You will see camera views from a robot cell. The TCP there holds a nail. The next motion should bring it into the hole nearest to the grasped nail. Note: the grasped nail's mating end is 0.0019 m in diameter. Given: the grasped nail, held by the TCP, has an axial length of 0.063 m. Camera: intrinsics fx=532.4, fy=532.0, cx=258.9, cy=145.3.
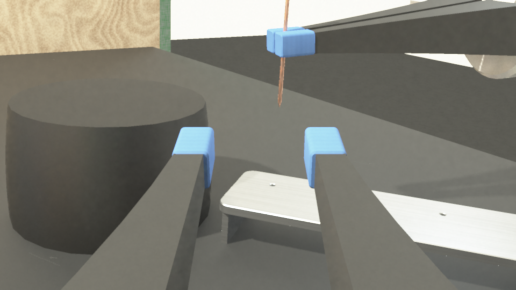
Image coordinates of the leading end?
[279, 107]

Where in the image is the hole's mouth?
[272, 184]

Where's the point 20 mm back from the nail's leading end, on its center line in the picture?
[282, 65]

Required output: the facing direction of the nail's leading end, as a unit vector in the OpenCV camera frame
[-0.06, 0.94, 0.33]

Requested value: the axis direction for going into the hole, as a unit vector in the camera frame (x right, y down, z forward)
[-0.06, 0.94, 0.33]

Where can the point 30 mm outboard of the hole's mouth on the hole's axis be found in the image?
[276, 128]

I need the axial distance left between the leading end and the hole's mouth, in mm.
41

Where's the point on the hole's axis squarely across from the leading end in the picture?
[278, 107]

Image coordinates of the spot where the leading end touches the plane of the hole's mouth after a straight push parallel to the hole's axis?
[273, 185]

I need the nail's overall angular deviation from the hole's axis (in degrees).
0
